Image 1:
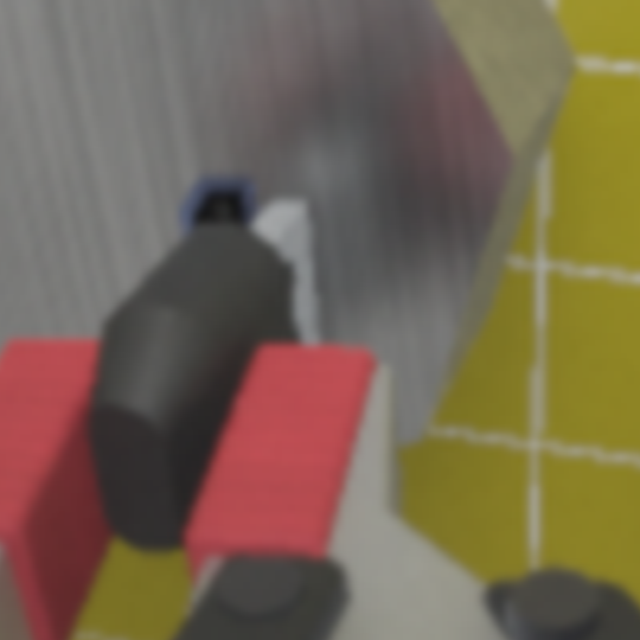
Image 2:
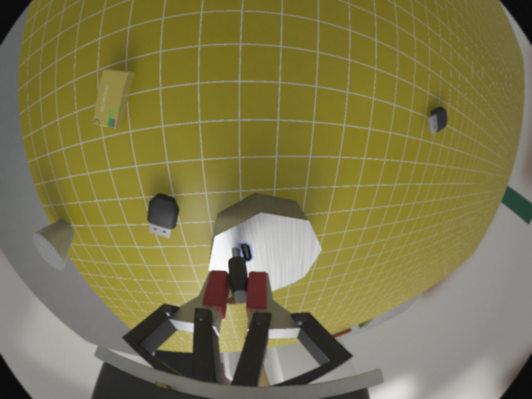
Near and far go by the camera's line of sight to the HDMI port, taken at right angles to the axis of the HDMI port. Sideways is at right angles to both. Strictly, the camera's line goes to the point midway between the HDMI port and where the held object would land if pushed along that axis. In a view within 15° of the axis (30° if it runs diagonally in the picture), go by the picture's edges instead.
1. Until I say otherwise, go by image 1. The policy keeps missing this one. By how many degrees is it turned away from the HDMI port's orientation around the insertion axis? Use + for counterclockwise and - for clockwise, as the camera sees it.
-5°
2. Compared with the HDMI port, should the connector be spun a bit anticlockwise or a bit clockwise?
anticlockwise
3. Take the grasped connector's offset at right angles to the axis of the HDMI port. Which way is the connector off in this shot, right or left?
It's off to the right.
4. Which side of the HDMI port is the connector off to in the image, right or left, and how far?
Right, 4 mm
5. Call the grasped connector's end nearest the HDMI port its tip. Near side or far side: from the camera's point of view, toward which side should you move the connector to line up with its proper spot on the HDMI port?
Far side
